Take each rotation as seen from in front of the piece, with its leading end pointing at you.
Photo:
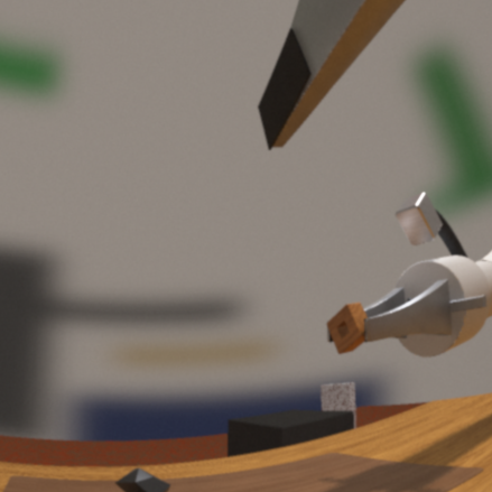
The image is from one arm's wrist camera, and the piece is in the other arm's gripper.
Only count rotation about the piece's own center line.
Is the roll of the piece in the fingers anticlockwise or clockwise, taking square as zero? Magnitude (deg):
30 degrees anticlockwise
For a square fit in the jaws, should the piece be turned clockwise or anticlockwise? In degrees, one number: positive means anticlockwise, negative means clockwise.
-30
